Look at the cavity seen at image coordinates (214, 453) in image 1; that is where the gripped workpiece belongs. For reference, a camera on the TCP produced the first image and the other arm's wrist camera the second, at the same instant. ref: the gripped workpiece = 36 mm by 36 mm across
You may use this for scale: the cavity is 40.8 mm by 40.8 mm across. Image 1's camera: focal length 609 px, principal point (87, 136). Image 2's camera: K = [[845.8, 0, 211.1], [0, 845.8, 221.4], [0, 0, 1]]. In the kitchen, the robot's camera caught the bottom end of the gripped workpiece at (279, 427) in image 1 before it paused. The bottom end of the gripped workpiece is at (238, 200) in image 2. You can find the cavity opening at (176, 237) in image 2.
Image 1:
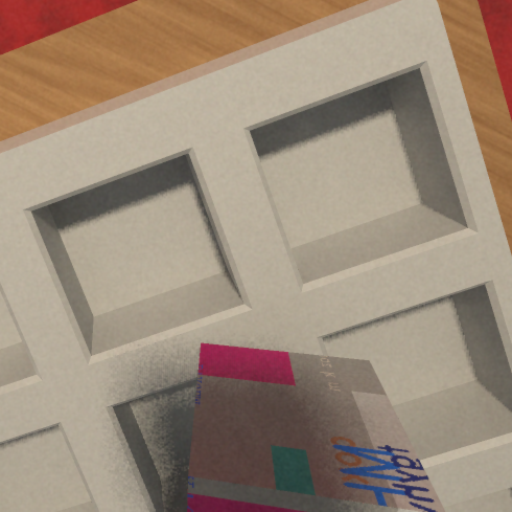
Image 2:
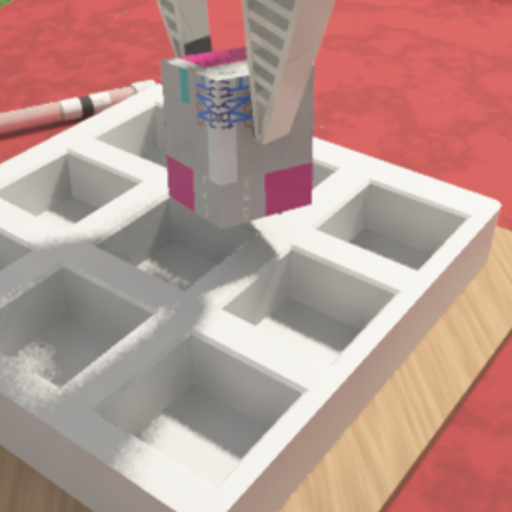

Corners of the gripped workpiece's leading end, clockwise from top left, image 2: (168, 195), (253, 175), (312, 204), (221, 229)
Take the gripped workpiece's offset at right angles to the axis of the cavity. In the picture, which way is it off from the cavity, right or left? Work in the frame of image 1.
right
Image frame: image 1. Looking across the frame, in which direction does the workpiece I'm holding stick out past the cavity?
To the right.
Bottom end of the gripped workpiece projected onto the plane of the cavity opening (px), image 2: (237, 237)
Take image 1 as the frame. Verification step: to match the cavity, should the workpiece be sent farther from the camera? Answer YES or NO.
YES
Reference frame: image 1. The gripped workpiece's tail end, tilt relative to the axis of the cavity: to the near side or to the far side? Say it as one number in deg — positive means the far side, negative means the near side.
-7
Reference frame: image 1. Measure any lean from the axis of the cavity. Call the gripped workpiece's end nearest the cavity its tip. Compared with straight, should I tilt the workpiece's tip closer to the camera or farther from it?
Closer to the camera.
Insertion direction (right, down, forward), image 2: [0.00, 0.83, 0.56]
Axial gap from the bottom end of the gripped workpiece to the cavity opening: 16 mm
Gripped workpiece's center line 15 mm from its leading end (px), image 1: (285, 469)
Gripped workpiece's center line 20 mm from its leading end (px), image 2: (237, 144)
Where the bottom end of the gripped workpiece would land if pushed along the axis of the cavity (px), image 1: (262, 387)
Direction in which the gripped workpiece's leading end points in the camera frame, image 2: [0.03, 0.92, 0.39]
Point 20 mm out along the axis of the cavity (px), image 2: (174, 189)
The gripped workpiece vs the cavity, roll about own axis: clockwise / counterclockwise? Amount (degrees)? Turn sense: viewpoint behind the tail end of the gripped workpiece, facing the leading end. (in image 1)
21 deg clockwise
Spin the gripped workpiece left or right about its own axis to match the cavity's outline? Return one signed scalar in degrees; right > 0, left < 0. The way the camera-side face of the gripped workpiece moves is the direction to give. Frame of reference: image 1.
-21
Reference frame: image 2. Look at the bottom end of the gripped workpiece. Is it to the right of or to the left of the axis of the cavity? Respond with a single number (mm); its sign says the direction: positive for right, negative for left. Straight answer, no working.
+22
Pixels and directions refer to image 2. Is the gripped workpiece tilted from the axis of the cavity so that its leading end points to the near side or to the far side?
Near side
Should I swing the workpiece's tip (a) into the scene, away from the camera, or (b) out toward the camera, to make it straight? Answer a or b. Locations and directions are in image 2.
a
